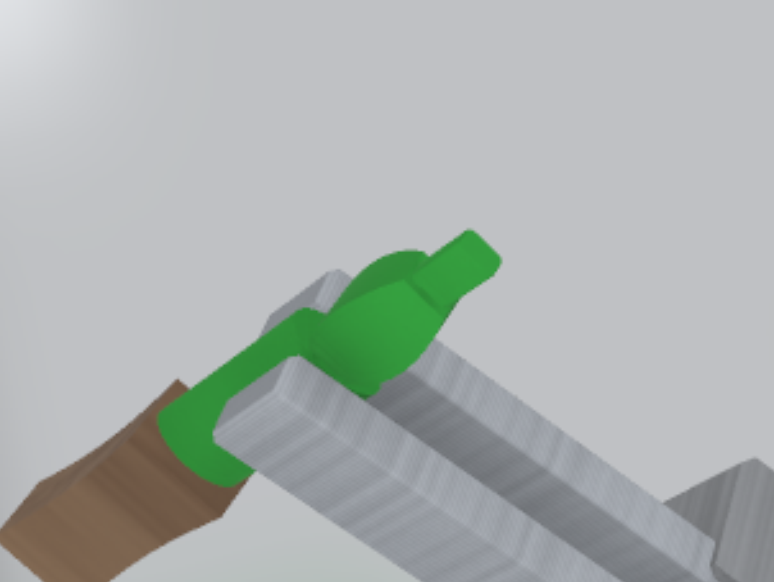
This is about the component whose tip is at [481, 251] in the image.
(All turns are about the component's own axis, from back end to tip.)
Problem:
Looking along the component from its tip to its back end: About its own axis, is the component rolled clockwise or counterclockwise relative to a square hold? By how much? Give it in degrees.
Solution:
10° clockwise
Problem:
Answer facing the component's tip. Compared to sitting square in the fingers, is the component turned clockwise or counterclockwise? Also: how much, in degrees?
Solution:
10° clockwise
